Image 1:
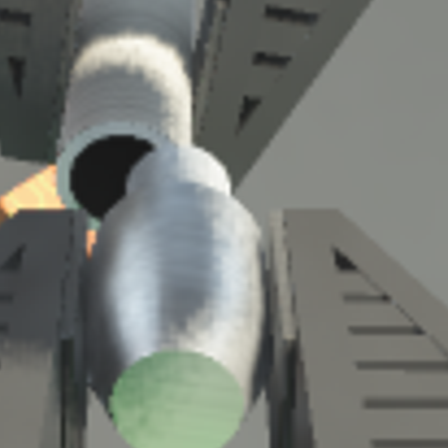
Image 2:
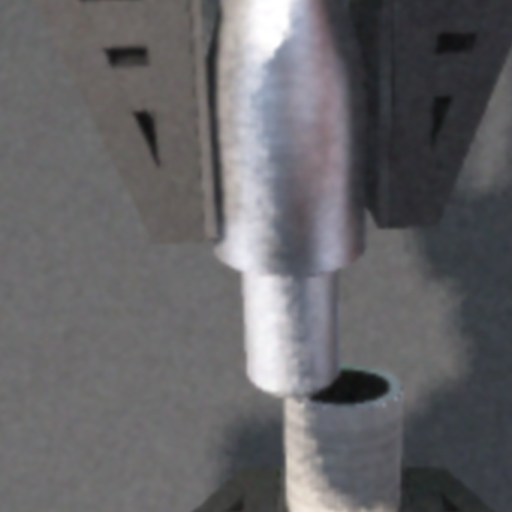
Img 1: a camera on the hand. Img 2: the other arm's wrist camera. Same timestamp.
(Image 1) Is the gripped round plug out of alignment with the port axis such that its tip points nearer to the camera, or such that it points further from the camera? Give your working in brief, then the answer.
If it were straight, the gripped round plug would be seen about 31° from end-on
It's seen about 25° from end-on
Its tail end leans 31 - 25 = 6° nearer to the camera, so its tip points further from the camera
Answer: Further
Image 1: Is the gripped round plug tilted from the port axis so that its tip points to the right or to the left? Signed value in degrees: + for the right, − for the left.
-1
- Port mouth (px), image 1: (122, 180)
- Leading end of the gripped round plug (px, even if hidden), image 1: (178, 186)
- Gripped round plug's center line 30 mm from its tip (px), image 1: (177, 363)
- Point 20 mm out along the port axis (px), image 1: (109, 313)
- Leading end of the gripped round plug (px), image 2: (293, 383)
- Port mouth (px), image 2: (343, 386)
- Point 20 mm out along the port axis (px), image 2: (343, 178)
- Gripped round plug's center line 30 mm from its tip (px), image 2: (284, 58)
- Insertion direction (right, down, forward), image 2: [0.00, 0.87, 0.50]
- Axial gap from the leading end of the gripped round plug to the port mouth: 0.7 mm
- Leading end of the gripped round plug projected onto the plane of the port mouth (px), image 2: (294, 389)
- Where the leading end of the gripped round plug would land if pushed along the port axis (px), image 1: (178, 182)
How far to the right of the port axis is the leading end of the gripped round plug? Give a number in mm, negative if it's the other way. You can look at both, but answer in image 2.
-4.9
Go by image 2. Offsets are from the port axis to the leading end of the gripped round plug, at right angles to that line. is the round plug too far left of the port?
yes
